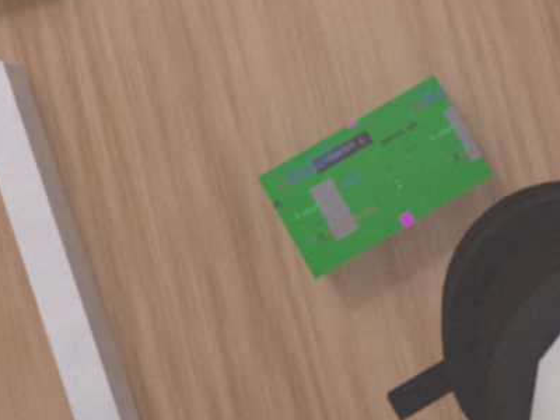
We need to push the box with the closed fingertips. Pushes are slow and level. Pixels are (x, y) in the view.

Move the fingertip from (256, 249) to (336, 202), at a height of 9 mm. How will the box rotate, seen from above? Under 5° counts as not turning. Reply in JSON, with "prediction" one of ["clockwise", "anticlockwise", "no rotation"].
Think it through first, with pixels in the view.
In the view, it goes mostly right.
The center of mass is at (377, 175).
The push's line passes through the center of mass.
Pushing right, through the center of mass, slides it with almost no turn.
Answer: {"prediction": "no rotation"}
